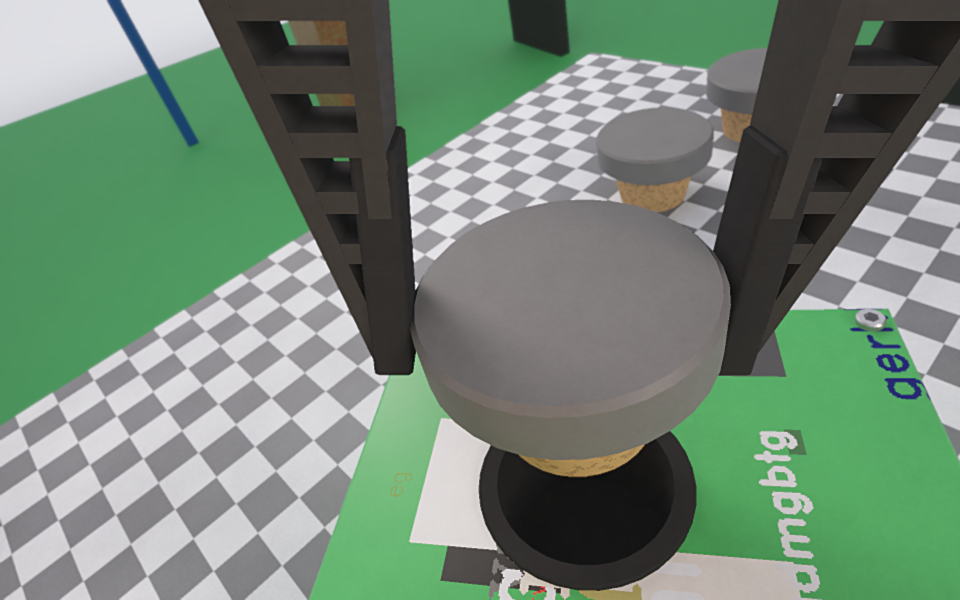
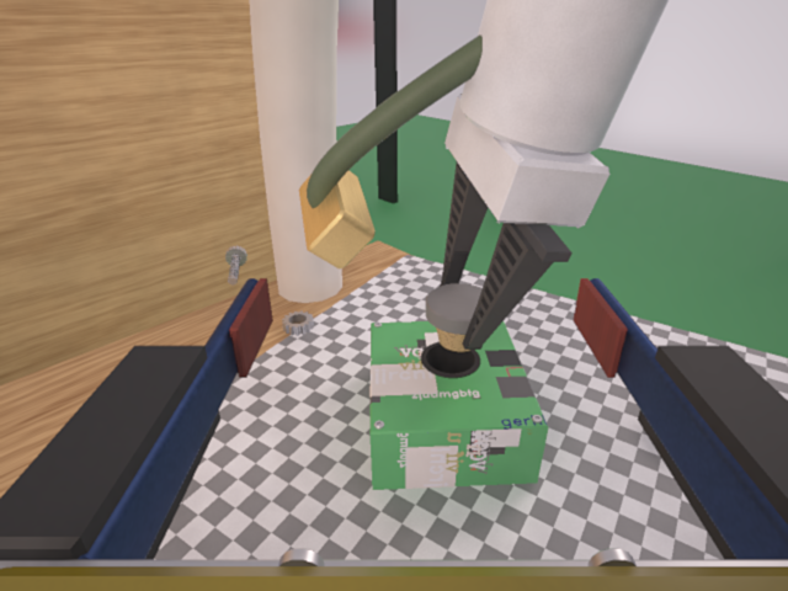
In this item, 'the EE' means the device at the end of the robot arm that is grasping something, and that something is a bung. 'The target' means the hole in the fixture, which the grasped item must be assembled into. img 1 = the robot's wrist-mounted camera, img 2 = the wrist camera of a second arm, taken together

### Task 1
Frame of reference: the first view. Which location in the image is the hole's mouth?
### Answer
(582, 478)
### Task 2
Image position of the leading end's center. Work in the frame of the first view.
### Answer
(575, 409)
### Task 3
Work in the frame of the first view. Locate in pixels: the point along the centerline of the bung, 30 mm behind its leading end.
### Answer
(560, 287)
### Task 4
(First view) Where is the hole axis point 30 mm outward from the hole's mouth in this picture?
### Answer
(570, 379)
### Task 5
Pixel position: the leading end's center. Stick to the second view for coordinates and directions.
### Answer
(459, 339)
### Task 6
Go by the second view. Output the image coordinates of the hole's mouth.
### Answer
(450, 357)
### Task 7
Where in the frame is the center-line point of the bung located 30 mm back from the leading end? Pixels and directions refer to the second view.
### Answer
(461, 301)
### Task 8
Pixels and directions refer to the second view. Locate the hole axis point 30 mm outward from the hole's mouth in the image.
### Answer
(452, 321)
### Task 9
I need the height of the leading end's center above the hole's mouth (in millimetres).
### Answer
15 mm
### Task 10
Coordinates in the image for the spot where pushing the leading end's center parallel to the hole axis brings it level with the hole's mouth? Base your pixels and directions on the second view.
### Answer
(457, 357)
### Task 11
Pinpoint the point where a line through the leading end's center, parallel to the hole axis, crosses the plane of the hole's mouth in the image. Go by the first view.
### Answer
(581, 455)
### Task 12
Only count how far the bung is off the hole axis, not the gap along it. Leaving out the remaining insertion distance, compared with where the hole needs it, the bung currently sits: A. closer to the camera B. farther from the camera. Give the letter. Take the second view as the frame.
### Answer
B
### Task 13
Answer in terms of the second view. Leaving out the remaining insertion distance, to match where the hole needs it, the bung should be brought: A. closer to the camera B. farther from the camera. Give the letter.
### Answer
A
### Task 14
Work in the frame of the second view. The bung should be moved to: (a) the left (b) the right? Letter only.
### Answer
a
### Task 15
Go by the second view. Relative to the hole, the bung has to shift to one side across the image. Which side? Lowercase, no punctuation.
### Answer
left
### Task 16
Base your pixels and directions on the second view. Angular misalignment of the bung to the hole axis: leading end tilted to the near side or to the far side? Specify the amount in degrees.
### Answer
0°
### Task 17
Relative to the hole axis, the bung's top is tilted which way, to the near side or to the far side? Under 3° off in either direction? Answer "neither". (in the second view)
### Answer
neither
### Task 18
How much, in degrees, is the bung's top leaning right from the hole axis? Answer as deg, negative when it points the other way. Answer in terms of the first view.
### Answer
0
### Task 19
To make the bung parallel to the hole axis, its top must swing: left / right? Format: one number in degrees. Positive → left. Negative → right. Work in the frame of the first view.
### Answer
0
